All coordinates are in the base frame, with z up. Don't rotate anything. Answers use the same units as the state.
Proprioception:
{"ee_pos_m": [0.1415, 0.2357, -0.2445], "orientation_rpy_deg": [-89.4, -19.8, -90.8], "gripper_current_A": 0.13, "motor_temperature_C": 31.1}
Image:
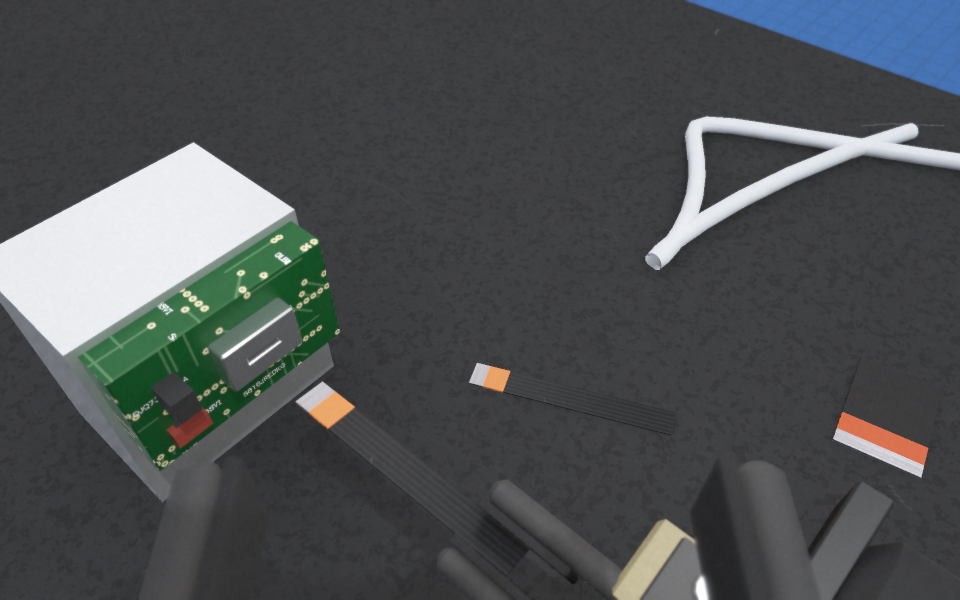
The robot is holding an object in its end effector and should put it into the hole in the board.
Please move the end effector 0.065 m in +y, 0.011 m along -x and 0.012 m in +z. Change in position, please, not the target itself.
[-0.0110, 0.0650, 0.0120]
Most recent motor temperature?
31.1 C
